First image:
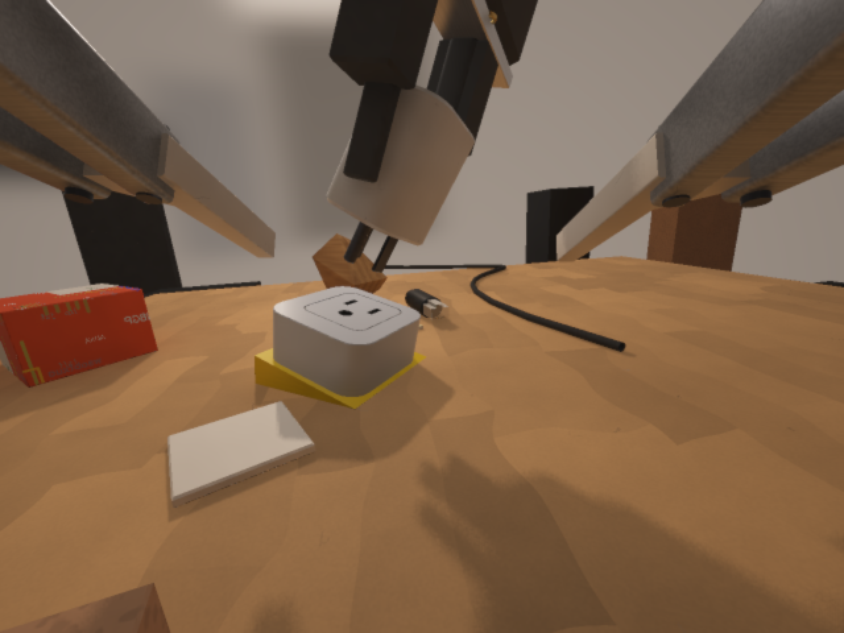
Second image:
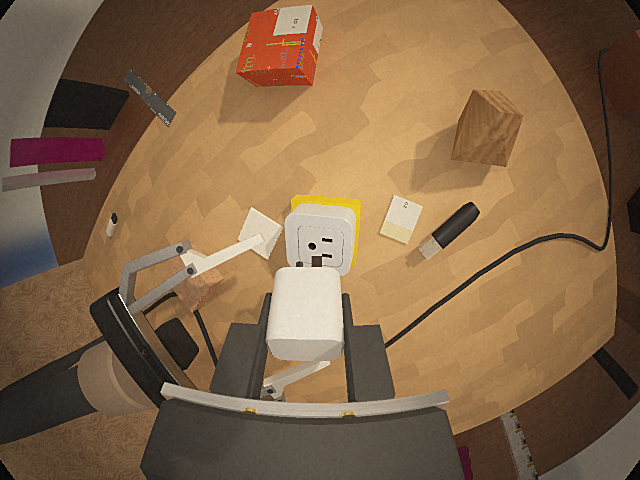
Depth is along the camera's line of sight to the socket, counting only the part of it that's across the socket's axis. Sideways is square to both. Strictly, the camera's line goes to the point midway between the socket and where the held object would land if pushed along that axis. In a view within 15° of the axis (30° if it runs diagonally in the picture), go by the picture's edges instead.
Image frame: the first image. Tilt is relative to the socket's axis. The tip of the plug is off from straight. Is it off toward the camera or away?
toward
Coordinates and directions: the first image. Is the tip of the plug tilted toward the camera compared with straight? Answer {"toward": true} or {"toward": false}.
{"toward": true}
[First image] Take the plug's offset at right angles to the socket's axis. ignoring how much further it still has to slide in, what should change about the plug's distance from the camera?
make it farther
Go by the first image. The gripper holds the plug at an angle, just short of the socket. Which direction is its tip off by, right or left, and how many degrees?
Left, 19 degrees
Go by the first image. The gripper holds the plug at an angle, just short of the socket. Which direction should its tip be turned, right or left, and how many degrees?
Right, 19 degrees
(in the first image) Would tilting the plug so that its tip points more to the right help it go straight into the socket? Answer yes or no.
yes
